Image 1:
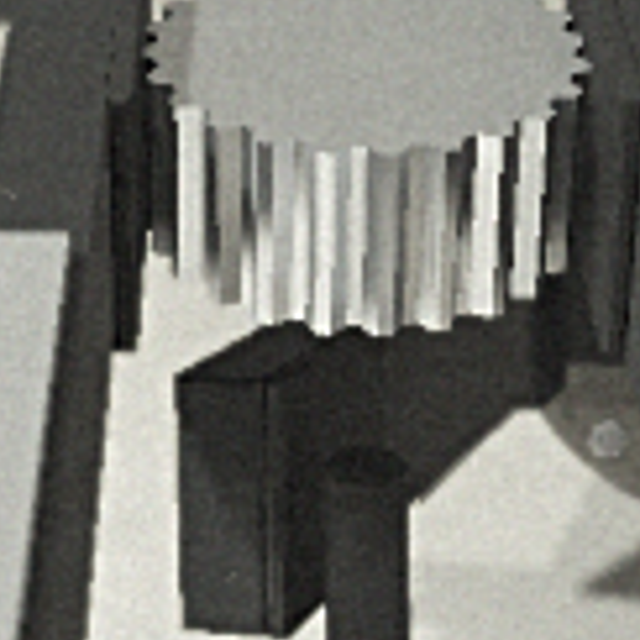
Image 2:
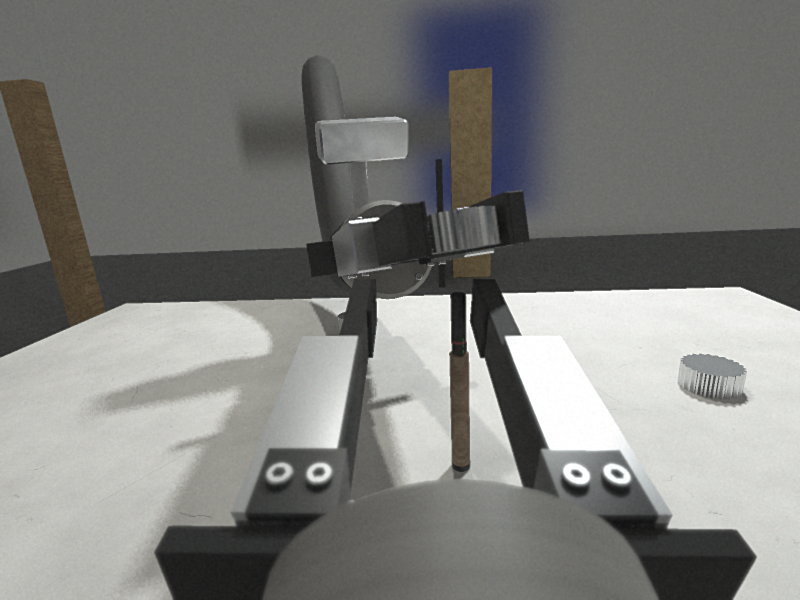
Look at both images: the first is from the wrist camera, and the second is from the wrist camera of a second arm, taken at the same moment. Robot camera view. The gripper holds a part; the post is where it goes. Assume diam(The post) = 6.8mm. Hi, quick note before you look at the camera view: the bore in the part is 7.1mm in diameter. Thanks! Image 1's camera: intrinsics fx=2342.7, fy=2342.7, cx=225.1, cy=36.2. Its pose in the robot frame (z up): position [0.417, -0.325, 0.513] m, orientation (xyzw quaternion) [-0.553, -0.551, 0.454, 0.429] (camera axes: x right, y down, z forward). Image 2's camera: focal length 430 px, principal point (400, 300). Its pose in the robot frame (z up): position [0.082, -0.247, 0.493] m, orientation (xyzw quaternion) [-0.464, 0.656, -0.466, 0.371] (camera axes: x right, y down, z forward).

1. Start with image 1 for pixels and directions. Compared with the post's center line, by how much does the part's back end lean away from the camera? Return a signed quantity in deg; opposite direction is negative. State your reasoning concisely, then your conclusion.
If it were straight, the part would be seen about 73° from end-on
It's seen about 59° from end-on
Its back end leans 73 - 59 = 14° closer to the camera, so its leading end points farther from the camera
Answer: -14

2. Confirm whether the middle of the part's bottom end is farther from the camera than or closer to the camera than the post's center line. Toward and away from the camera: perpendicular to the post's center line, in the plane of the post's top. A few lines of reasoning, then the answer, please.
Image 1: leading end at (360, 215), post at (364, 459)
Image 2: leading end at (459, 249), post at (458, 293)
Let g be the gap along the axis, d the offset away from image 1's camera, and s the offset to the right in image 1
s ≈ 0.0 mm
In image 1 it looks 18.5 mm out along the axis: 0.92 g + 0.39 d = 18.5
In image 2 it looks 18.0 mm out along the axis: 0.96 g - 0.26 d - 0.11 s = 18.0
Solving: g = 19.3 mm, d = 2.0 mm
Answer: Farther

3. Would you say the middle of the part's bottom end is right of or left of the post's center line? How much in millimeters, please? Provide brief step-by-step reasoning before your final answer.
Leading end at (360, 215), post at (364, 459)
Gap along the axis ≈ 19.3 mm
Pushed straight on, it lands at (364, 449)
Its miss has a component of 0.2 px left
Scale that way ≈ 12.74 px/mm
Offset = 0.2 / 12.74 = 0.0 mm
Answer: 0.0 mm

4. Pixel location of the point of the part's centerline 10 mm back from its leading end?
(363, 101)

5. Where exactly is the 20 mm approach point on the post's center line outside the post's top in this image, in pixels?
(360, 214)

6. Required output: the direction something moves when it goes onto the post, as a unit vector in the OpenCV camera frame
[0.03, 0.98, 0.22]

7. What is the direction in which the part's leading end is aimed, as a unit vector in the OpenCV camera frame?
[0.00, 0.90, 0.44]

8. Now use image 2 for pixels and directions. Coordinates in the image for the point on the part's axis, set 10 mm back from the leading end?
(455, 225)

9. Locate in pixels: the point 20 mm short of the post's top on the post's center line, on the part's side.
(457, 247)

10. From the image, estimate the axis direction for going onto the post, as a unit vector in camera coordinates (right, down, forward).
[0.06, 0.96, 0.29]

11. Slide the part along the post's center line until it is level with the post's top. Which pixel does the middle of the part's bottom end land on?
(459, 294)

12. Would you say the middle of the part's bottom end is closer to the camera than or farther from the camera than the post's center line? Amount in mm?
1.8 mm closer

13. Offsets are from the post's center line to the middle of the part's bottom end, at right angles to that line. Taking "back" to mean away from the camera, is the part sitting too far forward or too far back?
too far forward
